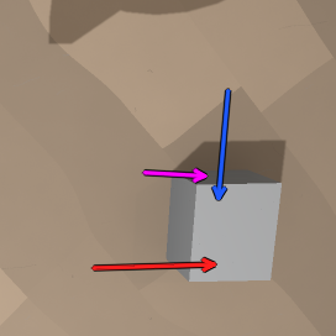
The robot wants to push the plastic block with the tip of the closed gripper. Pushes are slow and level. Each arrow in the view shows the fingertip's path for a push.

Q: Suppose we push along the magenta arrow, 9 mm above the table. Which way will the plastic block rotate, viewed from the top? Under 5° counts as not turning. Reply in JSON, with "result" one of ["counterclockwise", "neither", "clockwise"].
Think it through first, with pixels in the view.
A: The push goes from [144, 172] to [204, 176].
In the view, it goes mostly right.
The center of mass is at [219, 223]. Projected to the push's height, it's at [212, 219].
The push's line passes above the center of mass.
Pushing right, above the center of mass, turns it clockwise.
Answer: {"result": "clockwise"}
